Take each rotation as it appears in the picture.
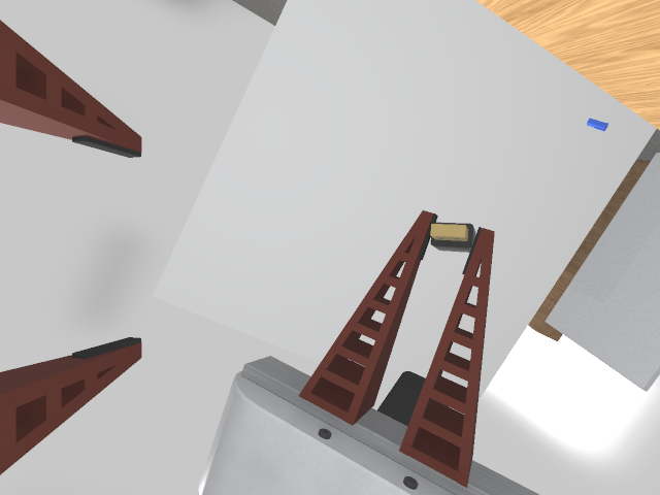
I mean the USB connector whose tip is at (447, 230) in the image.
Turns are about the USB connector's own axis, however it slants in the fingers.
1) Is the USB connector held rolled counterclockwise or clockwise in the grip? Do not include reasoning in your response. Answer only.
counterclockwise
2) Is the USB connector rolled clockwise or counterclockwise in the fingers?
counterclockwise
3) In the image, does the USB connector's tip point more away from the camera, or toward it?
toward
